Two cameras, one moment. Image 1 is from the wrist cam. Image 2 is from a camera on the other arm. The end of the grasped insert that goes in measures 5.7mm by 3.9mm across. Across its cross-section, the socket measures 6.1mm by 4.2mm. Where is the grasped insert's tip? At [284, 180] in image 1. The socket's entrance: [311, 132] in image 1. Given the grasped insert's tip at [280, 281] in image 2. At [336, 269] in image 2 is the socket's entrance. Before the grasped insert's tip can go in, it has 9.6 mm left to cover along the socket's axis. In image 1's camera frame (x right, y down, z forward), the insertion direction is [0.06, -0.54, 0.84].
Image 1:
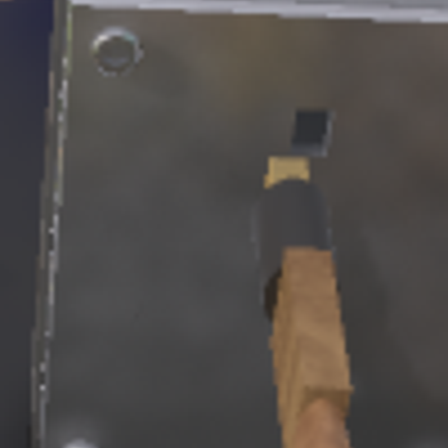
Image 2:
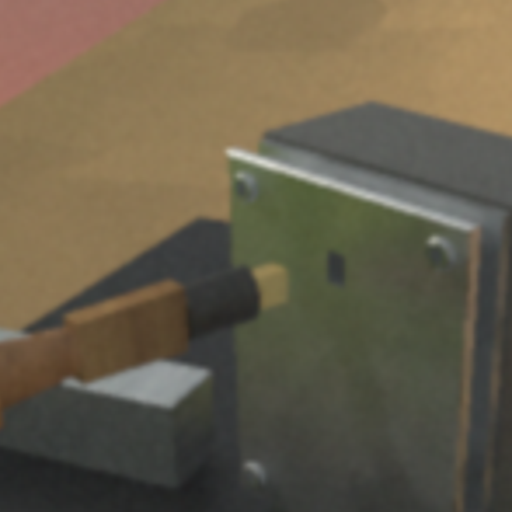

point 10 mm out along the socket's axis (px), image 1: [323, 179]
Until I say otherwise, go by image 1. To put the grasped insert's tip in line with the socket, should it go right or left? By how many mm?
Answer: 4.0 mm right
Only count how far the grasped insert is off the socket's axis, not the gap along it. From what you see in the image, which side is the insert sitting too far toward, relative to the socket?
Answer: The left
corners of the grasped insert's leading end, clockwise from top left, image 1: [270, 156], [306, 158], [299, 203], [263, 201]
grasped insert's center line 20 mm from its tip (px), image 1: [298, 286]
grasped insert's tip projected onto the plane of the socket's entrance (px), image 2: [320, 266]
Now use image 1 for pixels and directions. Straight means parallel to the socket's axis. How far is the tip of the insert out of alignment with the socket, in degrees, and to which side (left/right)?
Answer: 2 degrees, right
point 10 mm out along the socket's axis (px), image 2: [295, 285]
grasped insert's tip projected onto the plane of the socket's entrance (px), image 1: [275, 135]
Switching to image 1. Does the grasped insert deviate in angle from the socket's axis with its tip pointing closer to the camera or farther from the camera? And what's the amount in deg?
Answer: 1 degree farther
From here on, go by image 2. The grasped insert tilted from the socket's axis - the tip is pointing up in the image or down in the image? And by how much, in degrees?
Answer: 2 degrees down
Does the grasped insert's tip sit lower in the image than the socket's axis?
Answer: no
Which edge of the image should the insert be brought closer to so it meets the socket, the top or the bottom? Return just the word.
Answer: bottom
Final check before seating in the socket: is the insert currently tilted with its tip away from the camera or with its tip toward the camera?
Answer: It is tilted with its tip 2° toward the camera.
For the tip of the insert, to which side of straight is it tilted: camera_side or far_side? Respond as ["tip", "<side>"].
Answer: ["tip", "camera_side"]
